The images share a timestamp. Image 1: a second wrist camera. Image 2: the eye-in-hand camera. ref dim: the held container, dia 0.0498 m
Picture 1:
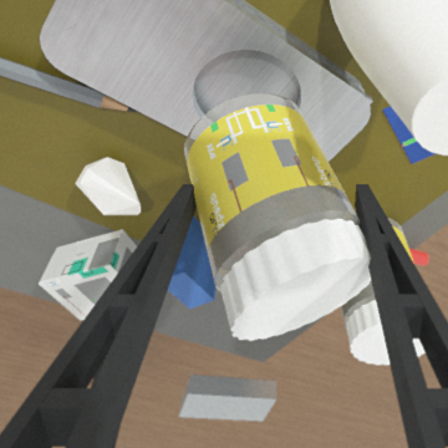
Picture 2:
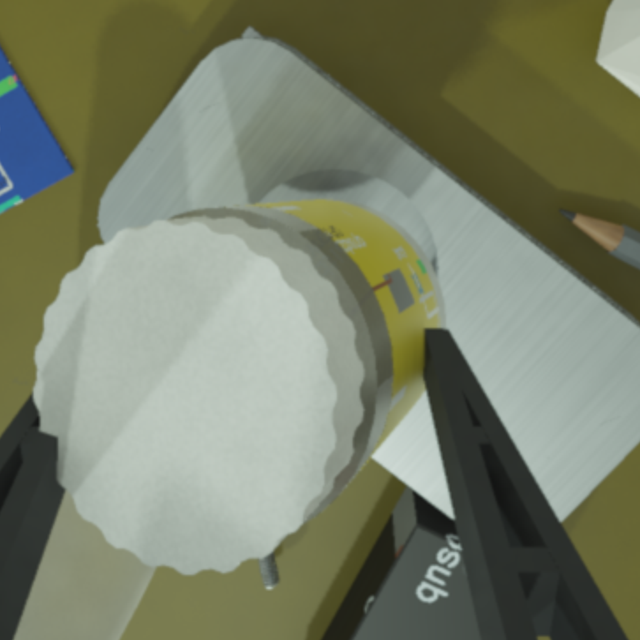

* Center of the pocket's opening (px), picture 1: (247, 98)
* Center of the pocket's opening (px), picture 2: (335, 269)
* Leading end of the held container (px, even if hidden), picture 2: (333, 313)

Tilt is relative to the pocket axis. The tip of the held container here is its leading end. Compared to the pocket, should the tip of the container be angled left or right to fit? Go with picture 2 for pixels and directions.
Left.

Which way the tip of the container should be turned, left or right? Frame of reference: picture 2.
It should be turned to the left.
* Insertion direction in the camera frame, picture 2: [0.07, -0.16, 0.98]
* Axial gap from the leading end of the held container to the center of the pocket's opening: 0.0280 m
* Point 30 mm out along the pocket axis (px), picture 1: (245, 138)
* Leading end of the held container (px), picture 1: (244, 135)
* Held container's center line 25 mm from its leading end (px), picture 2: (290, 335)
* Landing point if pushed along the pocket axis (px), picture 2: (335, 270)

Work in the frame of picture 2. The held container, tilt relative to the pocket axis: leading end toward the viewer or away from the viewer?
Away
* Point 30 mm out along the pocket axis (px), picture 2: (332, 315)
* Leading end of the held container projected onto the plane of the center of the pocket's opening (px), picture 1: (247, 97)
